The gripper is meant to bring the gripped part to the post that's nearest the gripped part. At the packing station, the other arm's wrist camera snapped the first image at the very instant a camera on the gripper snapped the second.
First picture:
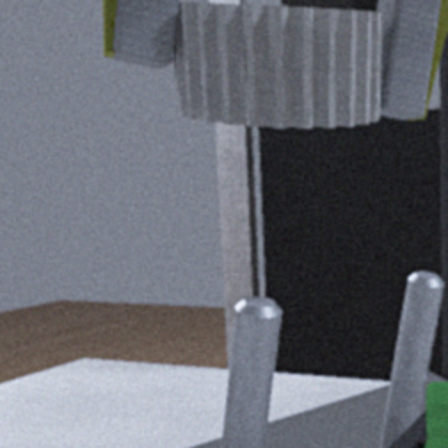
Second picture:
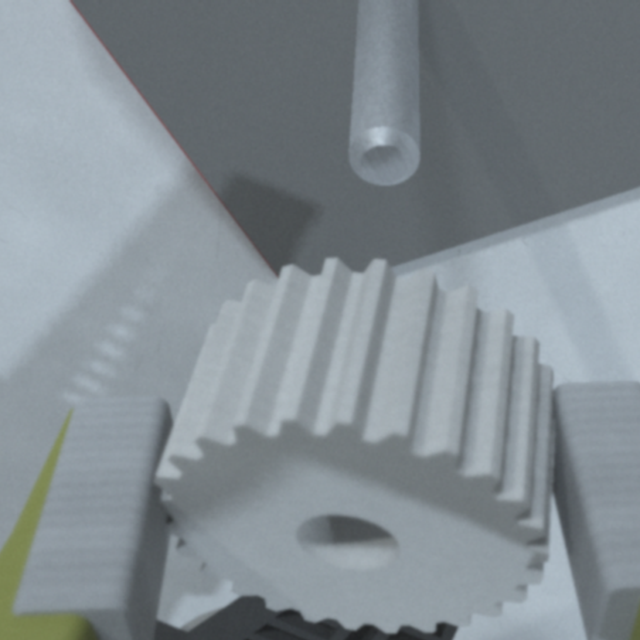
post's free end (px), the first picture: (259, 302)
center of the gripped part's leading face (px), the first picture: (281, 114)
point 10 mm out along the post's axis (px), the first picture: (264, 260)
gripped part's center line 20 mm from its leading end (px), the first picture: (279, 12)
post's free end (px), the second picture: (384, 164)
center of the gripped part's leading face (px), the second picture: (378, 389)
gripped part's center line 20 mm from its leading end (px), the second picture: (349, 535)
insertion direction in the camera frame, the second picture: [0.01, -0.79, 0.62]
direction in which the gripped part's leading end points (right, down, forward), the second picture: [0.14, -0.78, 0.61]
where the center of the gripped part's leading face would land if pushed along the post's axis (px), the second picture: (384, 165)
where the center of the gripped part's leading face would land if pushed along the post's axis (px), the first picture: (259, 302)
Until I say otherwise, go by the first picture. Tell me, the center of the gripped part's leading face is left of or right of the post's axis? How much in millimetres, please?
0 mm
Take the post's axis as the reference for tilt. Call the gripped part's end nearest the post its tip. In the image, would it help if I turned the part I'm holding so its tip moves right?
No
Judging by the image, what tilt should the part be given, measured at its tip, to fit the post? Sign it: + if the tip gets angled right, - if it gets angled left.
-7°
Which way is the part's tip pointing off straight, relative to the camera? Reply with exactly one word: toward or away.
away
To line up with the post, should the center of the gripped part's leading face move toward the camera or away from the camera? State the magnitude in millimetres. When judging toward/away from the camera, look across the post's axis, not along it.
0 mm
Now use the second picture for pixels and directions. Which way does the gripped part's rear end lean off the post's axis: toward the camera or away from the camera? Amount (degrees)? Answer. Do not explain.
0°
